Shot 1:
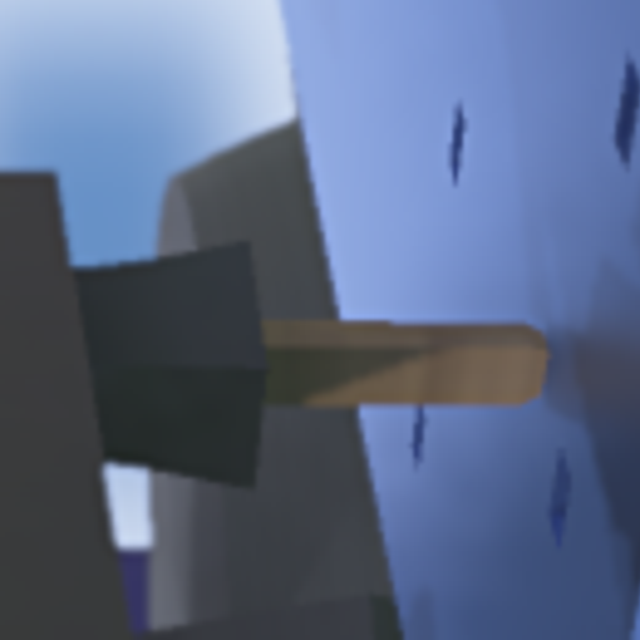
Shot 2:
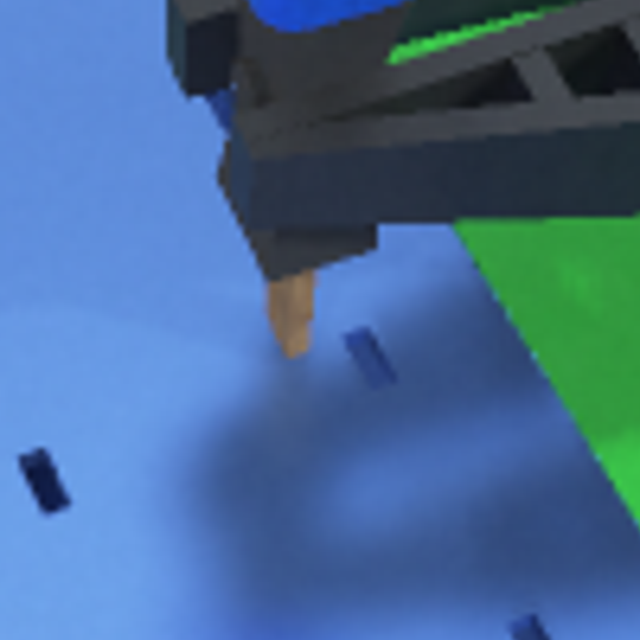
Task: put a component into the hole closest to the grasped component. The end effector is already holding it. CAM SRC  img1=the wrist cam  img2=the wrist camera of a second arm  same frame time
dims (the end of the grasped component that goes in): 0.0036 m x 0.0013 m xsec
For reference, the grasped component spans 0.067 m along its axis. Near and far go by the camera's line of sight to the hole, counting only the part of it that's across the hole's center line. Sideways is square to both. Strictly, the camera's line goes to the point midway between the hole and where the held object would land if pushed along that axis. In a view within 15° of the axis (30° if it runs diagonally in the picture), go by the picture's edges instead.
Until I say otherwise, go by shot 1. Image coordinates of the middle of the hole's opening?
(560,497)

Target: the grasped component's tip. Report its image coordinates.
(541,363)

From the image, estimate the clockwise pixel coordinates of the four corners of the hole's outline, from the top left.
(560,442), (572,480), (559,552), (548,513)

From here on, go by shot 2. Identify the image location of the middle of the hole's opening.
(369,358)

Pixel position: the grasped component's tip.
(285,337)

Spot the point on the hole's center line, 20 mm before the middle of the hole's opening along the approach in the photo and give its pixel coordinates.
(402,139)

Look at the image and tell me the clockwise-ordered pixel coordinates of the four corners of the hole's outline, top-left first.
(340,335), (367,325), (399,380), (372,391)

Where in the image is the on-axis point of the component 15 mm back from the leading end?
(299,178)

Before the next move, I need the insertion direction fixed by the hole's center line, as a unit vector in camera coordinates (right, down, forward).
[-0.04, 0.50, 0.86]

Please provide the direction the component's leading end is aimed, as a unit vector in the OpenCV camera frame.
[-0.04, 0.50, 0.86]

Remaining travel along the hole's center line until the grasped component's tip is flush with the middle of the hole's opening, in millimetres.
0.2 mm

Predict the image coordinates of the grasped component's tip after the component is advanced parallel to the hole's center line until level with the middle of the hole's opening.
(285,339)

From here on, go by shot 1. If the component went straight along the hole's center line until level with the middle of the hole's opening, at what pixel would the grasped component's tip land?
(545,363)

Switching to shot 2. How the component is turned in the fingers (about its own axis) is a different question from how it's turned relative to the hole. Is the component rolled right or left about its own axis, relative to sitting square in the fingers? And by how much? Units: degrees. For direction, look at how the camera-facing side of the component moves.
Can't tell exactly from this view: somewhere between 13° left and 15° right. I'd look again from closer, or from another side.

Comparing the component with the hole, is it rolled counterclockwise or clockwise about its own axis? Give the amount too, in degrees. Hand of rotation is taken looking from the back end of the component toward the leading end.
Hard to tell from this view: somewhere between 17° clockwise and 11° counterclockwise. A closer look or another angle would help.

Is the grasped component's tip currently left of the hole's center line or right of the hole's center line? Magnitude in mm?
4.9 mm left

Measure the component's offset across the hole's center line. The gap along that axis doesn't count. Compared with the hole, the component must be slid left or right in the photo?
Right

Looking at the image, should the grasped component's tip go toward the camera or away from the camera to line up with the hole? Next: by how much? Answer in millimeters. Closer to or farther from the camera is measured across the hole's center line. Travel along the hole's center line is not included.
0.6 mm toward

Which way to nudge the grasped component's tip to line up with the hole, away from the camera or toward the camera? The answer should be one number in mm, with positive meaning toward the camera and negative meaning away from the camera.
0.6

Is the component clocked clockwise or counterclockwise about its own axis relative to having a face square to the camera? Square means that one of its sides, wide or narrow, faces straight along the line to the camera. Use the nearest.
Counterclockwise
